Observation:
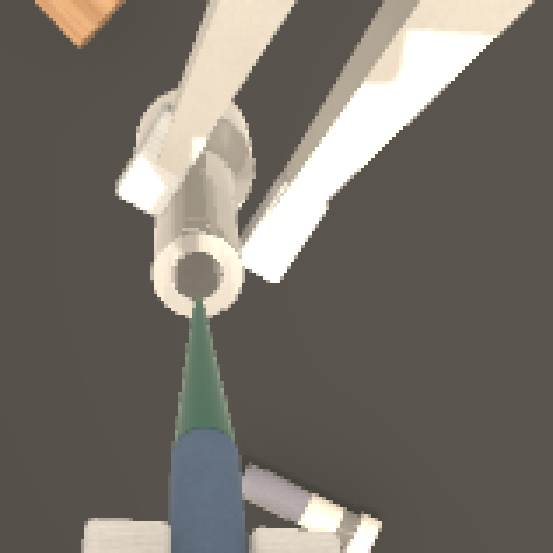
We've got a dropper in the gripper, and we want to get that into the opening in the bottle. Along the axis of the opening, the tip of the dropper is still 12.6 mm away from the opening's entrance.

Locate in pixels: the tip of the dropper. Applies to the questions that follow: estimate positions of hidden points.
(198, 302)
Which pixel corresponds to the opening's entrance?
(197, 276)
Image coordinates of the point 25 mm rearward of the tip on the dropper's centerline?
(201, 365)
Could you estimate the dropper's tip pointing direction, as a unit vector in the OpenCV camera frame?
[0.05, -0.46, 0.89]
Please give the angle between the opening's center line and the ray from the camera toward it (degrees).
20
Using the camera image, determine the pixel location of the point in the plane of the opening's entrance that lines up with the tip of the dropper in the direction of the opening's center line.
(197, 276)
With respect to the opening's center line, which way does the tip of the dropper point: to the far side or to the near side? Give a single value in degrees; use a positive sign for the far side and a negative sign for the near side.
0
